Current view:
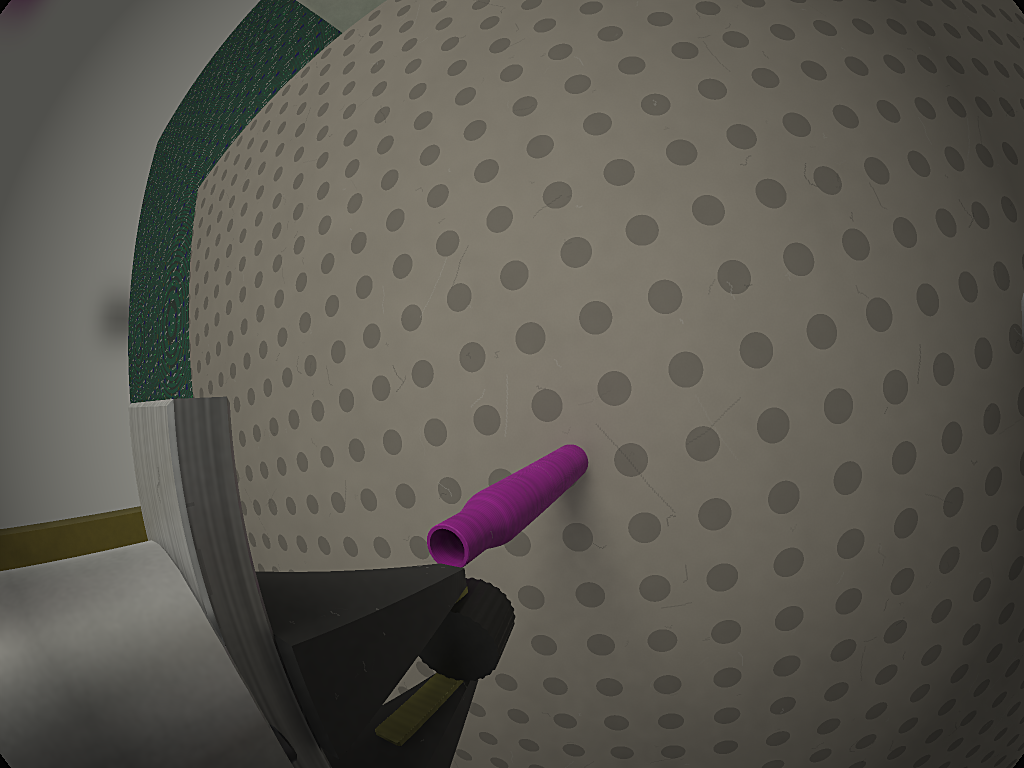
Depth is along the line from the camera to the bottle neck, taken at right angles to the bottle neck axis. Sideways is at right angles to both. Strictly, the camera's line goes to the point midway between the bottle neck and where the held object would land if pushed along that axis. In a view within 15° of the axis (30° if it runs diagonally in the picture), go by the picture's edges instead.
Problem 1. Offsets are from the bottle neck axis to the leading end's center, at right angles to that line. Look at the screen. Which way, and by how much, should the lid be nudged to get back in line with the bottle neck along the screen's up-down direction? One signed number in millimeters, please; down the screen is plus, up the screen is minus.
-15.7 mm
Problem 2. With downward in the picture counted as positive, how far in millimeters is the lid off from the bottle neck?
+15.7 mm
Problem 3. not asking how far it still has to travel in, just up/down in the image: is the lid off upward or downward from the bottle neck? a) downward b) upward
a
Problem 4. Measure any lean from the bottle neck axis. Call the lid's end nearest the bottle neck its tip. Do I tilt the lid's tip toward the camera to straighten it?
Yes.
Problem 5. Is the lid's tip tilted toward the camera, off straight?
No.
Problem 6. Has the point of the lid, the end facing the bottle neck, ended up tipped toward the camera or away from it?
Away from it
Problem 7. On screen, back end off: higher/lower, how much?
Lower, 8°
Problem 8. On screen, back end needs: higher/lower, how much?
Higher, 8°
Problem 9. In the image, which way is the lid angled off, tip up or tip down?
Tip up
